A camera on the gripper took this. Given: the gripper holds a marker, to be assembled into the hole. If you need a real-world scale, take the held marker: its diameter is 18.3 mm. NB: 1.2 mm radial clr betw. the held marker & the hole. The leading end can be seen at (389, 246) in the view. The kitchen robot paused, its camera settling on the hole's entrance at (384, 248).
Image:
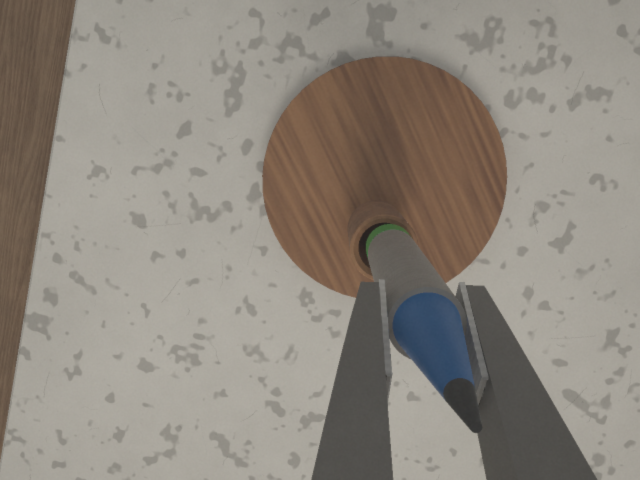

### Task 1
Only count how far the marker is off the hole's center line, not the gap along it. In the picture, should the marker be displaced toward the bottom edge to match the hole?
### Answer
Yes
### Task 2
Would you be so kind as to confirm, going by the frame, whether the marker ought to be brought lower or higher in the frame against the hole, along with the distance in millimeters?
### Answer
Lower, 2.1 mm
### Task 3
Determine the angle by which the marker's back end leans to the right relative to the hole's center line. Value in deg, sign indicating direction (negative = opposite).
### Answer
0
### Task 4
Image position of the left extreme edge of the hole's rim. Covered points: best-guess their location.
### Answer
(358, 248)
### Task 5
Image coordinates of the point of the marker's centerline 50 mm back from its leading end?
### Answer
(405, 281)
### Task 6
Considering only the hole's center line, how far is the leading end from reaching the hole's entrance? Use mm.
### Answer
Unclear from nearly end-on: roughly 0 to 11 mm. A look from the side would help.
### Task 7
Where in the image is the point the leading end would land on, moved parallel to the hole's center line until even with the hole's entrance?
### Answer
(387, 243)
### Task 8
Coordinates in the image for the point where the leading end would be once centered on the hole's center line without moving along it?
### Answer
(385, 251)
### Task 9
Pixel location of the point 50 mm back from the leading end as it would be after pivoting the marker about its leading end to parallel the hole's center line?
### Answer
(405, 281)
